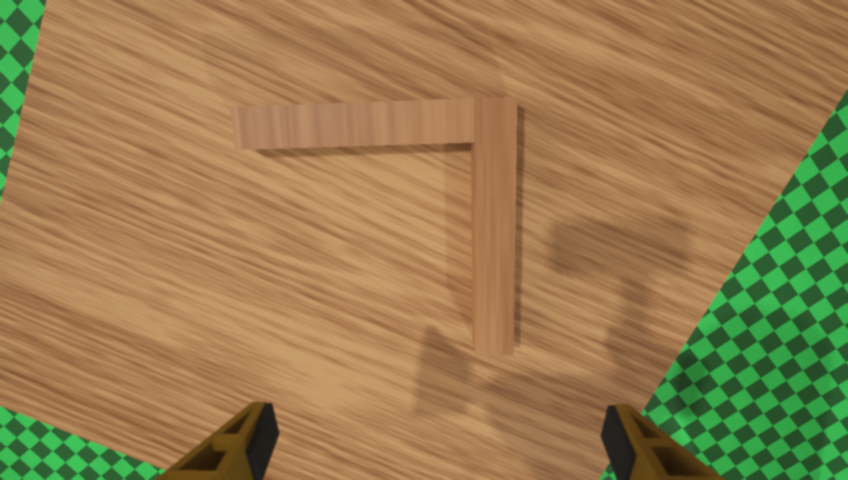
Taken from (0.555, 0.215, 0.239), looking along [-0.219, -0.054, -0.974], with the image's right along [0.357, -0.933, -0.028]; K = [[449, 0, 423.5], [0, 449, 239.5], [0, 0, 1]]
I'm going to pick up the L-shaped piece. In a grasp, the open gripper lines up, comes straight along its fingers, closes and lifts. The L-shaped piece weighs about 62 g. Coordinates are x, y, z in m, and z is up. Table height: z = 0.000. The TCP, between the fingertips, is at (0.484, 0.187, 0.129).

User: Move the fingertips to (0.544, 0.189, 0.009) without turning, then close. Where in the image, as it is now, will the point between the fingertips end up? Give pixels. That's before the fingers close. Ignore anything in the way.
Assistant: (476, 175)

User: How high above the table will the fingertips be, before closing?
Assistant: 0.009 m

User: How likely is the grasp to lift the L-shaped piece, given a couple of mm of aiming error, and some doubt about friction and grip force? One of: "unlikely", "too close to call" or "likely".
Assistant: likely

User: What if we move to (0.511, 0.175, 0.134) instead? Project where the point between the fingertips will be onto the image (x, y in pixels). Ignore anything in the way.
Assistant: (520, 359)

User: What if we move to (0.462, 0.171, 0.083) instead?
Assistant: (454, 408)

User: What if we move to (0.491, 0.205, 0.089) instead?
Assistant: (398, 318)

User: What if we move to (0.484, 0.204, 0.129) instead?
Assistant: (378, 397)

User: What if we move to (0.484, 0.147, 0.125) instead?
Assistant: (564, 455)

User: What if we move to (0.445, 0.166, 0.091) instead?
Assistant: (452, 461)

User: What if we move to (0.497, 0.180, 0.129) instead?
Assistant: (478, 387)

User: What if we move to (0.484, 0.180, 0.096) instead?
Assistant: (457, 367)
